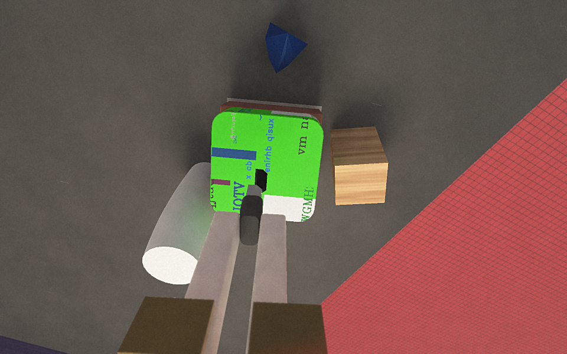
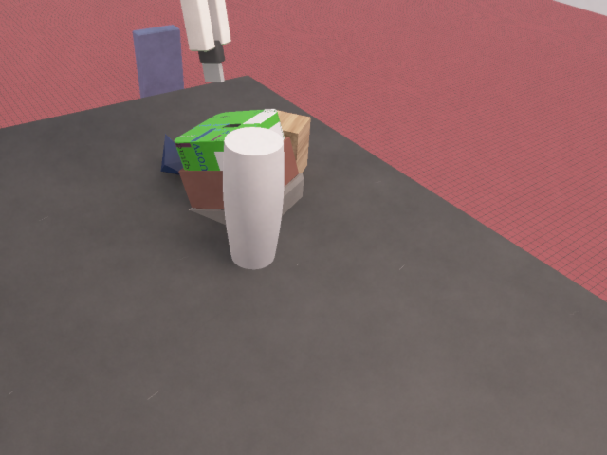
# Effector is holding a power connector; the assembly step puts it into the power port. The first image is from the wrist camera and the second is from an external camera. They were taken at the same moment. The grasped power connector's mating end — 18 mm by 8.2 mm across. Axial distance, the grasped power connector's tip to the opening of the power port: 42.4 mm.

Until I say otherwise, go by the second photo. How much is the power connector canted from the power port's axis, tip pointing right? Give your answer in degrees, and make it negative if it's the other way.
-7
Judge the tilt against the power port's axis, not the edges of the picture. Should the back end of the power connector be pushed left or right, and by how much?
Left, 7°
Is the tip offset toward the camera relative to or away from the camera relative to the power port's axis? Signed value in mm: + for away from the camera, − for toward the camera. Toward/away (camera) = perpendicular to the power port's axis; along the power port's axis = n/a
2.4
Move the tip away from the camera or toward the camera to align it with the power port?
toward
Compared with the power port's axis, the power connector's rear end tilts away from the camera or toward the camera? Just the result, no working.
toward
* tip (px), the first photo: (254, 197)
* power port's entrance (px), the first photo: (260, 181)
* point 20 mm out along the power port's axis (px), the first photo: (258, 190)
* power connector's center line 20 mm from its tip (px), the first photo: (251, 215)
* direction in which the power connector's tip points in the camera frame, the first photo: [0.00, -0.43, 0.90]
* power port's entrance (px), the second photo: (232, 125)
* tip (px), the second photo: (215, 81)
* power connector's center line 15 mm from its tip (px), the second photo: (213, 64)
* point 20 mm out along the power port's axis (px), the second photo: (226, 104)
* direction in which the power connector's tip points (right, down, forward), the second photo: [0.09, 0.86, 0.49]
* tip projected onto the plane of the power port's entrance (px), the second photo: (229, 125)
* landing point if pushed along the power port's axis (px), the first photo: (261, 176)
